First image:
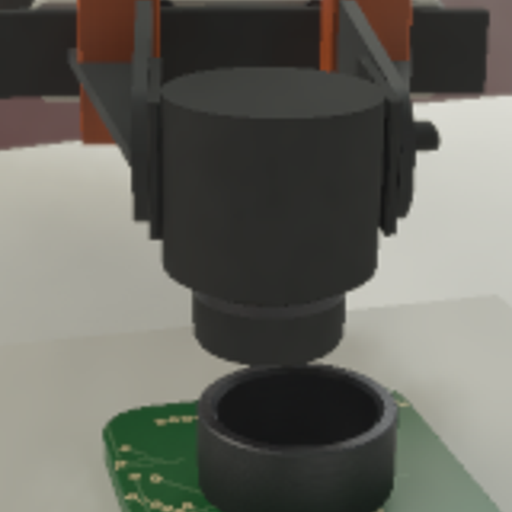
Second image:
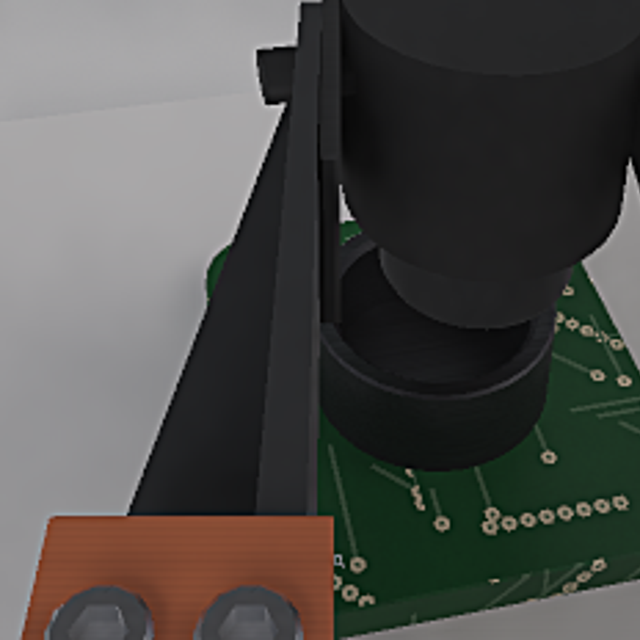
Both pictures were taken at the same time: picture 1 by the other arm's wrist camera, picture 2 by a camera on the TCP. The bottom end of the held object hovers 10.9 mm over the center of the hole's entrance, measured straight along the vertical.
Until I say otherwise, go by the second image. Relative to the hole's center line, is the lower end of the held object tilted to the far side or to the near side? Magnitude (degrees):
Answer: 0°

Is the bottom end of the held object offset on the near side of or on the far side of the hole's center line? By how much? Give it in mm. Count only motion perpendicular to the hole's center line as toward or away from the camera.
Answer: Near side, 3.2 mm

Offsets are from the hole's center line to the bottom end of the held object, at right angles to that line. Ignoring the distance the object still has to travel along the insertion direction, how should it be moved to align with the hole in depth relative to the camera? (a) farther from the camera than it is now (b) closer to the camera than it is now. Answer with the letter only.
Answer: a
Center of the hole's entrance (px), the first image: (297,404)
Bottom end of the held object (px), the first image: (268,335)
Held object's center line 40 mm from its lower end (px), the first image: (273,99)
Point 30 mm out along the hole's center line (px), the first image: (302,234)
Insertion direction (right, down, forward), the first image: [-0.02, 0.93, 0.37]
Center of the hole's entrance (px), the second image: (433,299)
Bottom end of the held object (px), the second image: (474,259)
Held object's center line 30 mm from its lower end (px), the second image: (488,69)
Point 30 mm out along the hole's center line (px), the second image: (442,124)
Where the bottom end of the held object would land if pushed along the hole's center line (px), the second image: (470,319)
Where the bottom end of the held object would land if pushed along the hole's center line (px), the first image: (267,394)

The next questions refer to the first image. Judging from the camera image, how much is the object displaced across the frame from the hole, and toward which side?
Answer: 5.1 mm toward the left

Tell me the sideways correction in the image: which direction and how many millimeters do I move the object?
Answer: Right, 5.1 mm

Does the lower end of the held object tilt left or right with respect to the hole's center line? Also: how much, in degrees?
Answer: 0°
